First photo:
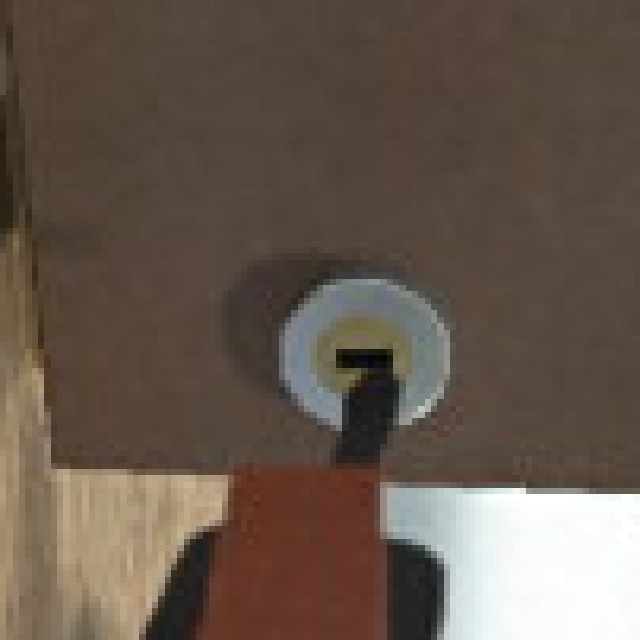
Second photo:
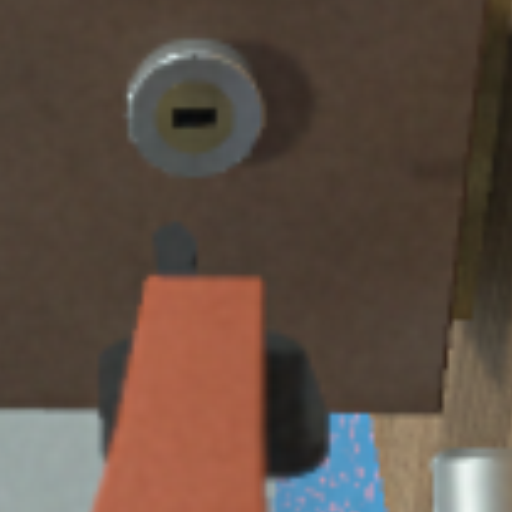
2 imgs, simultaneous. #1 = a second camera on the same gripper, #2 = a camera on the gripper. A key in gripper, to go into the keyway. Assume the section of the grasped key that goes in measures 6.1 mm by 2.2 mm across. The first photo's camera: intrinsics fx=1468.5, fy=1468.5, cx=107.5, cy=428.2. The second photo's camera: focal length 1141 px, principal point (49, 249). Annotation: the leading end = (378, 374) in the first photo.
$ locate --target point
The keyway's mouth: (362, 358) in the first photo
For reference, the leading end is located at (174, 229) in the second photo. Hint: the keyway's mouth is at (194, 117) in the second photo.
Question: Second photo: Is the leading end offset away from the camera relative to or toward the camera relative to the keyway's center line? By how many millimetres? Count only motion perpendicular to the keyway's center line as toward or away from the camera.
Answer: Away, 8.5 mm
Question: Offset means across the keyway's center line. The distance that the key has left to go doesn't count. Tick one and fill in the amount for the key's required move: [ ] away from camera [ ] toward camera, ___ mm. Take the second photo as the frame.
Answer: Toward camera, 8.5 mm
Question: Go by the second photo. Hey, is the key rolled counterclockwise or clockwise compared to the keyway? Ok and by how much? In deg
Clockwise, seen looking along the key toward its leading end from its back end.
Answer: Unclear from this view: probably between 21° clockwise and 10° counterclockwise. I'd look again from closer, or from another side.
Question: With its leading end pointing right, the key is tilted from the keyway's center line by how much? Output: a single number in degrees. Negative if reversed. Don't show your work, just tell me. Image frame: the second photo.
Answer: -6
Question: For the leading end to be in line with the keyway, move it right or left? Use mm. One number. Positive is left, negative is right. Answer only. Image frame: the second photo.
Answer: -2.6
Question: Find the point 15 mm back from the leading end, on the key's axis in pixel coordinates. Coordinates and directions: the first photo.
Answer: (354, 449)
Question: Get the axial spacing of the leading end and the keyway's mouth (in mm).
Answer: 20.2 mm
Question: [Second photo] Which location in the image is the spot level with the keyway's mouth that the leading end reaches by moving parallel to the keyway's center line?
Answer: (176, 167)
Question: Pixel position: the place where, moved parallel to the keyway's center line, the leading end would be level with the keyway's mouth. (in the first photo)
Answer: (388, 296)
